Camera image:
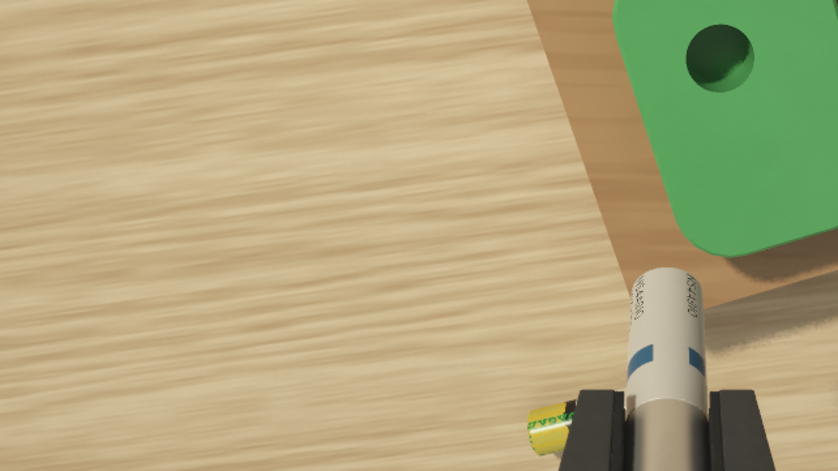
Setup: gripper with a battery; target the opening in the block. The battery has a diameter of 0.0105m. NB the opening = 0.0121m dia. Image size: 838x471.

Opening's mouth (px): (720,58)
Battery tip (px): (666,293)
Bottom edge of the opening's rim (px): (719,92)
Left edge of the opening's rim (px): (685,58)
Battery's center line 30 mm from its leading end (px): (666,453)
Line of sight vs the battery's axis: 40°
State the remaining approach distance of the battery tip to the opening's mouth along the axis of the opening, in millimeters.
Can't tell exactly when looking along the axis: probably 28 to 46 mm. A side view would settle it.
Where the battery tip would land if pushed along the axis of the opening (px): (664,214)
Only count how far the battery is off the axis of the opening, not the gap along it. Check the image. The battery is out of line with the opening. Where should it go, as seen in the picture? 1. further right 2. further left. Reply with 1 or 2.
1
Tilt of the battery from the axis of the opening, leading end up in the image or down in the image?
Up
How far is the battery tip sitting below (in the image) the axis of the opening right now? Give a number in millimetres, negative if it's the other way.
28.8
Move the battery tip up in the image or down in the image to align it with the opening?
Up
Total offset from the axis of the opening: 30.4 mm
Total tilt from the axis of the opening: 18°
